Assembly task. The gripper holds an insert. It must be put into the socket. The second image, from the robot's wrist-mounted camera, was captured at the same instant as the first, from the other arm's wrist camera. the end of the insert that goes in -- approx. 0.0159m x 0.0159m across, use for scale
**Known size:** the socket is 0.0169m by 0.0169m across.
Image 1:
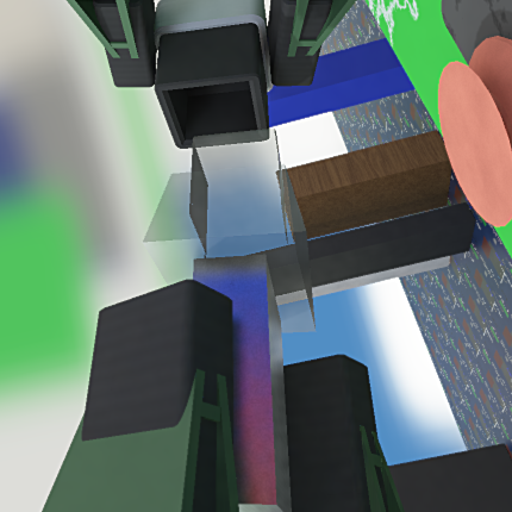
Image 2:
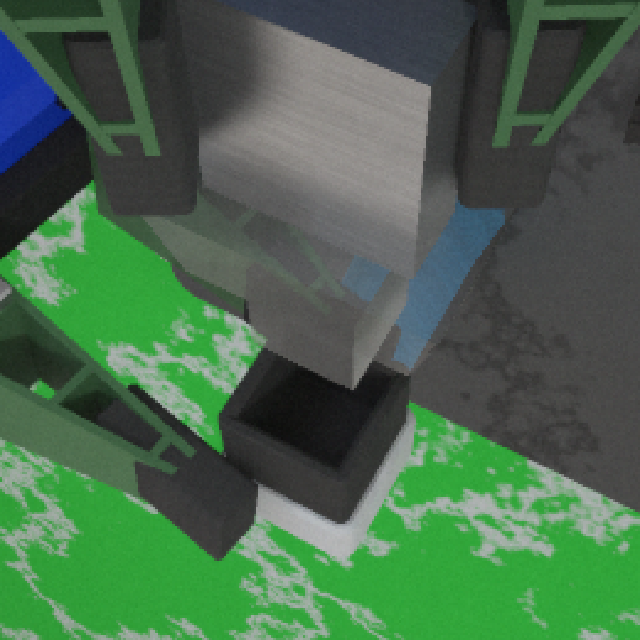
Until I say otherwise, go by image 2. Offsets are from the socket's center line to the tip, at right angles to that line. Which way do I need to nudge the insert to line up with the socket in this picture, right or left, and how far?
Left, 2.4 mm
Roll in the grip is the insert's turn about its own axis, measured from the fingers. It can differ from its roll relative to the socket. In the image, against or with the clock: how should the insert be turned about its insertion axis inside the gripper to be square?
against the clock
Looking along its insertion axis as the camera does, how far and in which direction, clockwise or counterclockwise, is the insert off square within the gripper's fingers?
It's 30.0° clockwise off square in the fingers.
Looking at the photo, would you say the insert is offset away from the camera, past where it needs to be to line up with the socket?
Yes
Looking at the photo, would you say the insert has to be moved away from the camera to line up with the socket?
No
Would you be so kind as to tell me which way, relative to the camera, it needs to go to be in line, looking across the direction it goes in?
Toward the camera
